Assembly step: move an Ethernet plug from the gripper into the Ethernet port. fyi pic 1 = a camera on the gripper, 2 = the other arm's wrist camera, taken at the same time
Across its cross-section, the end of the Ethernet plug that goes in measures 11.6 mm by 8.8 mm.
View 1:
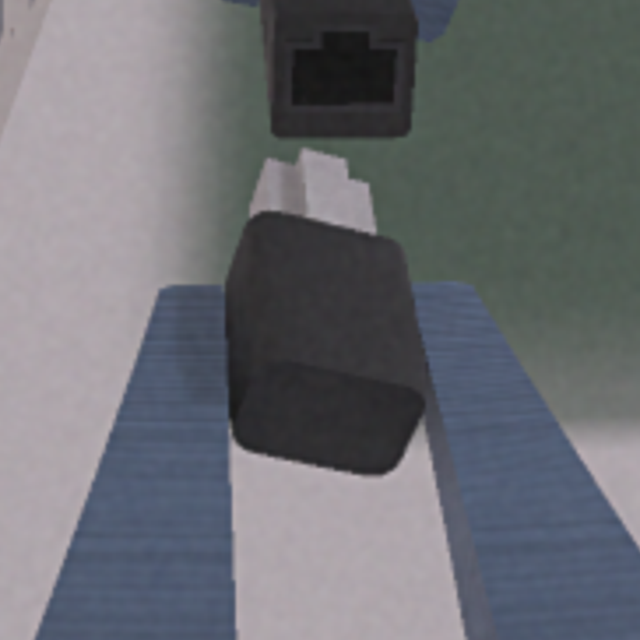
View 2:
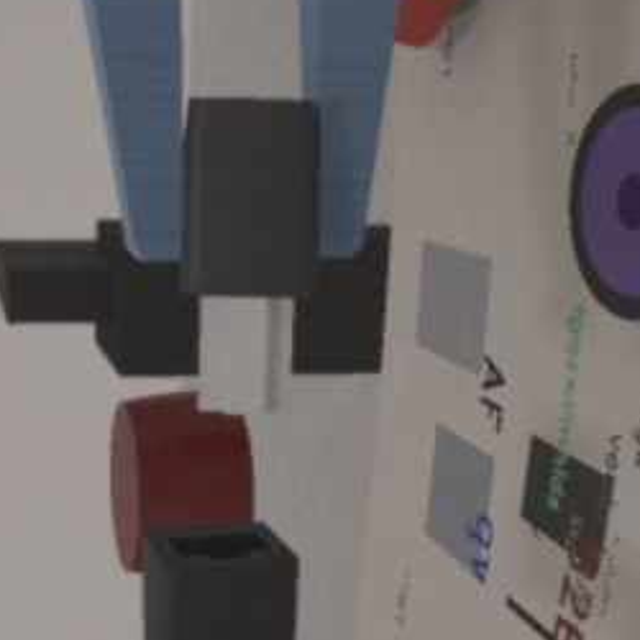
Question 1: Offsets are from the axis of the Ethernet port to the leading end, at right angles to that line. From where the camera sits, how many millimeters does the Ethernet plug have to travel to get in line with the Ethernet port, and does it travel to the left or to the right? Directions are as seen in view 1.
6.2 mm, to the right
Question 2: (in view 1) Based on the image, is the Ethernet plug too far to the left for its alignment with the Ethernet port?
Yes
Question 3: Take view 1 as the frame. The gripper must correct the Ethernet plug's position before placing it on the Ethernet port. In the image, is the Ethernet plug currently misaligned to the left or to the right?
To the left
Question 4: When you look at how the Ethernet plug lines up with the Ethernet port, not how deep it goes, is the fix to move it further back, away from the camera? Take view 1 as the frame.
No
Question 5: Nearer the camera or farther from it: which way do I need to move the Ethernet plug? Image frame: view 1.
Nearer the camera.
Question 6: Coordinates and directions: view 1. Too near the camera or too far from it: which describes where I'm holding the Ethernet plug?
Too far from it.
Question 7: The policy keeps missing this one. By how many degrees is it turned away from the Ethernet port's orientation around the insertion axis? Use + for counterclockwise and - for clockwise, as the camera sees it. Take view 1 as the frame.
-15°
